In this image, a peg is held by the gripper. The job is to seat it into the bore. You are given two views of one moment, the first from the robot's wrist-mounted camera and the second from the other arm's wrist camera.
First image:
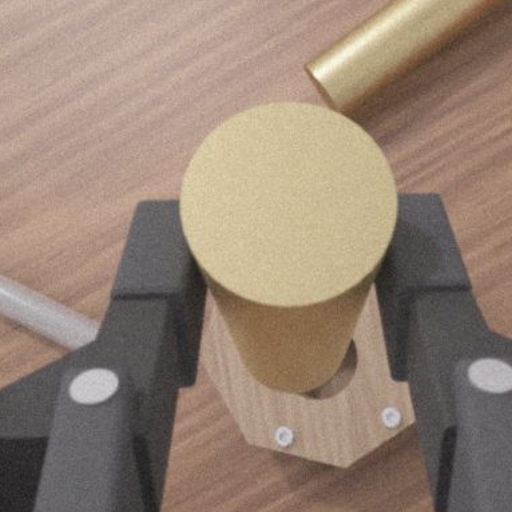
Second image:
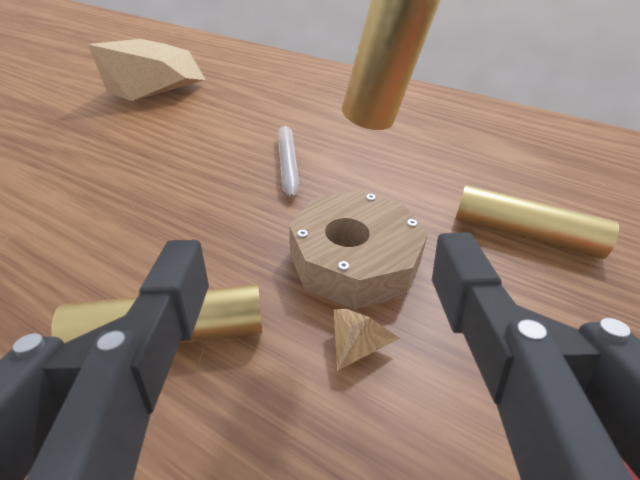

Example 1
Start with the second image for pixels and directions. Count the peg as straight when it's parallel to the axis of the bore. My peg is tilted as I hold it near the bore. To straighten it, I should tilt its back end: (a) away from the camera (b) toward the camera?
a
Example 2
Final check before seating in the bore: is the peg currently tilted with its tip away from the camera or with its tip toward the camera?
It is tilted with its tip 5.2° away from the camera.
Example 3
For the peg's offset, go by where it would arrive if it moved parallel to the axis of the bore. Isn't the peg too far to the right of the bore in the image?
Yes
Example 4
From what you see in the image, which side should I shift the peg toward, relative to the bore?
The left
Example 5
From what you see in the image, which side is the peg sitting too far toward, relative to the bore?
The right
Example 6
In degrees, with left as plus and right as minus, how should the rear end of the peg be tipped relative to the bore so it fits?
+10.5°
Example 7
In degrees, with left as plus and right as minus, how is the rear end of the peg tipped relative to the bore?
-10.5°
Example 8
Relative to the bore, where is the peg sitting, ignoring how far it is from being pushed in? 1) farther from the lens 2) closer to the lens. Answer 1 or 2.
2
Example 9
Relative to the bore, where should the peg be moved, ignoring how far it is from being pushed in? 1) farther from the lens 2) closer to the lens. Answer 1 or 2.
1
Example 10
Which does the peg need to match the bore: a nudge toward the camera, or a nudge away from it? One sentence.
It needs a nudge away from the camera.
